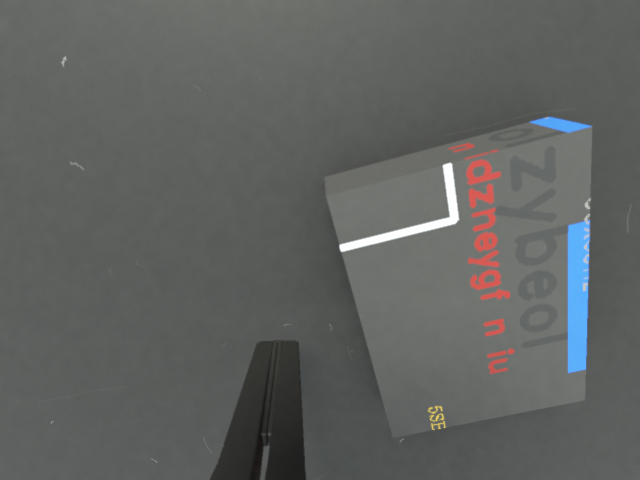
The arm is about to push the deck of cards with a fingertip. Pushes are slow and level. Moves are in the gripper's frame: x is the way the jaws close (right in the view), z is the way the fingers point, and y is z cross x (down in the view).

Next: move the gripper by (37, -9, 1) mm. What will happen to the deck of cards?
It slides along with almost no turn.

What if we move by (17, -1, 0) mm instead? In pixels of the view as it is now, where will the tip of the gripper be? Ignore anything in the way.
(335, 342)

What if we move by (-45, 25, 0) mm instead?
(143, 407)

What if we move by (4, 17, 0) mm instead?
(294, 387)

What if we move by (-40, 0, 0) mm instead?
(140, 348)
